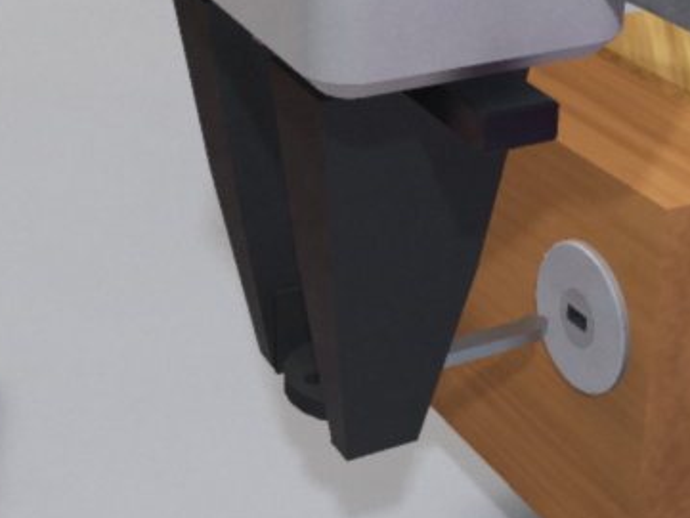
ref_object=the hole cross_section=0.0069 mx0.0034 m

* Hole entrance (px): (577, 318)
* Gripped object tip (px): (545, 323)
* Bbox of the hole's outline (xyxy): [566, 303, 587, 333]
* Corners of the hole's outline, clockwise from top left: (567, 303), (587, 318), (586, 333), (566, 318)
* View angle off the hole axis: 59°
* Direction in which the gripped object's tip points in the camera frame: [0.85, -0.17, 0.49]
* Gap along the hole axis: 7.1 mm
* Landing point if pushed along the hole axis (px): (575, 316)
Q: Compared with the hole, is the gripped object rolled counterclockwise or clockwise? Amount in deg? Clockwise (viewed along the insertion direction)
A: Unclear from this view: probably between 22° clockwise and 6° counterclockwise. I'd look again from closer, or from another side.
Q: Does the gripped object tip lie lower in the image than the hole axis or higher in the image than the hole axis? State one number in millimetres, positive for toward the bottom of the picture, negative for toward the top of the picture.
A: -0.5
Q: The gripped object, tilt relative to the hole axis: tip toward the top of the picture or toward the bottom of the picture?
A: Up
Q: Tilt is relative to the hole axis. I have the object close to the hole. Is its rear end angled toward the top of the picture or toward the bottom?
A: Bottom
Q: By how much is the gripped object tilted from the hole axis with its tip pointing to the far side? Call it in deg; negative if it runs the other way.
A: 2
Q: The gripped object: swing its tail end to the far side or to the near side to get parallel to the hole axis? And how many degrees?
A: 2° to the far side
